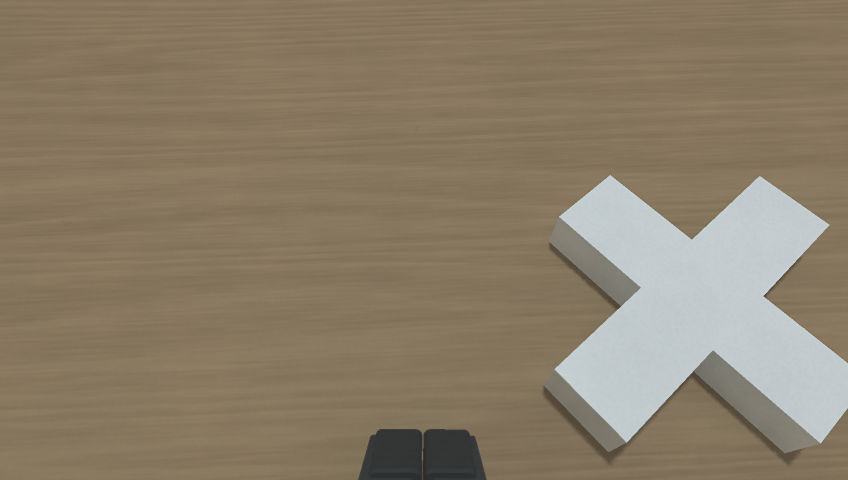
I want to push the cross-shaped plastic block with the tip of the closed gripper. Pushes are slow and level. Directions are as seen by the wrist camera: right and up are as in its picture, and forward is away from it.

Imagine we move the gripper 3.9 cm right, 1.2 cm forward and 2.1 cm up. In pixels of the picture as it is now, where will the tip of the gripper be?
[595, 363]

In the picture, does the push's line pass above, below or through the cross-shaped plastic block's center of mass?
Through it

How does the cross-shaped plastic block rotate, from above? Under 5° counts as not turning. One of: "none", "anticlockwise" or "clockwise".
none
